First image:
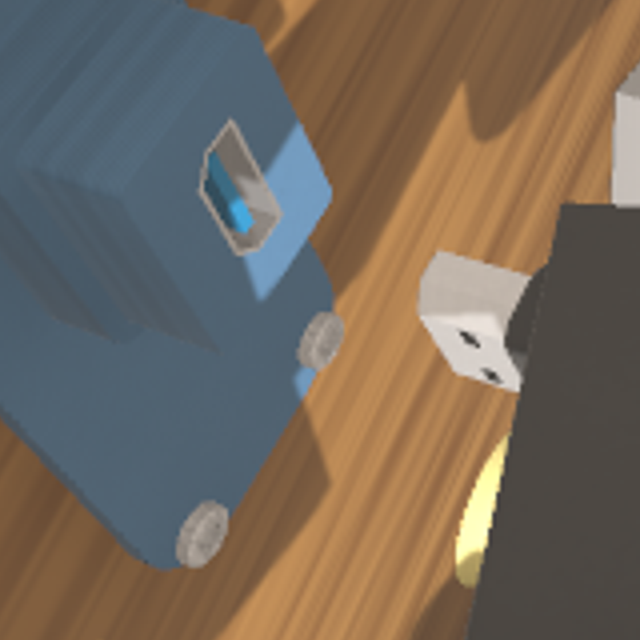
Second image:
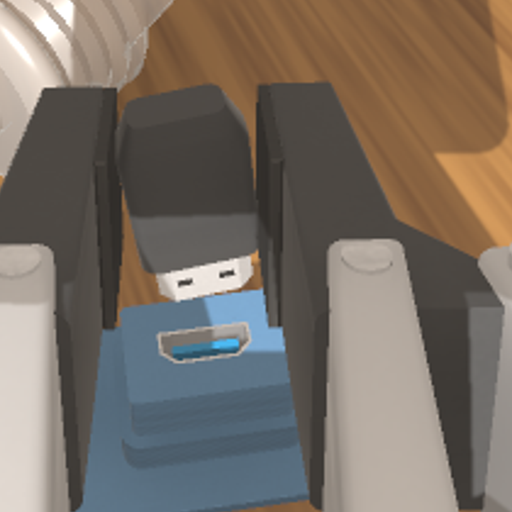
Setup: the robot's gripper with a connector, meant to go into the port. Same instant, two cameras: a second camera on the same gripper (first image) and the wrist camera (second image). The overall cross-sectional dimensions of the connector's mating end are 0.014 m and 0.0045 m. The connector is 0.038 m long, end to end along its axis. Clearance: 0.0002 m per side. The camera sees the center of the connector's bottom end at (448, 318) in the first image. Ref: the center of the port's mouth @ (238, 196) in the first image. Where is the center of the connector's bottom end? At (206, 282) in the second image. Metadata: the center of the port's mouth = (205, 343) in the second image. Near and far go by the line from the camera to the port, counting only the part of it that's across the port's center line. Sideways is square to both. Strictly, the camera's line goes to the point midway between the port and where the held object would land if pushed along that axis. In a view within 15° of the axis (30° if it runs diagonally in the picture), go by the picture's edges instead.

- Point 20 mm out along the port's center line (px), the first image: (446, 266)
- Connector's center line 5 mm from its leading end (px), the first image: (502, 334)
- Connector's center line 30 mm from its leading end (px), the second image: (181, 146)
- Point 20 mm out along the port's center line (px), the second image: (203, 269)
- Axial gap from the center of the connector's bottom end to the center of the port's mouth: 22 mm
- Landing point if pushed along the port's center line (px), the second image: (208, 366)
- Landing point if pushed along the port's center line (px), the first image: (209, 235)
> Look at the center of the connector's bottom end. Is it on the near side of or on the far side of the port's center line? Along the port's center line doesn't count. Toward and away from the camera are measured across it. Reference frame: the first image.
Near side
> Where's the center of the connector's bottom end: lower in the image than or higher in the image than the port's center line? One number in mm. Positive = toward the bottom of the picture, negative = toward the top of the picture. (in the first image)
4
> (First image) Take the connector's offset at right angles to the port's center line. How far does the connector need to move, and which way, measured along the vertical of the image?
4 mm toward the top
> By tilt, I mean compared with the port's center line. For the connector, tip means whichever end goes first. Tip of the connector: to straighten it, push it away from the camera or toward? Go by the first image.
Toward
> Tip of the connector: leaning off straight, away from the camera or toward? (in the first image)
Away
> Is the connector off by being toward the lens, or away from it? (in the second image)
Toward the lens, 4 mm.
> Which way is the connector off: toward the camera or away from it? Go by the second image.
Toward the camera, 4 mm.
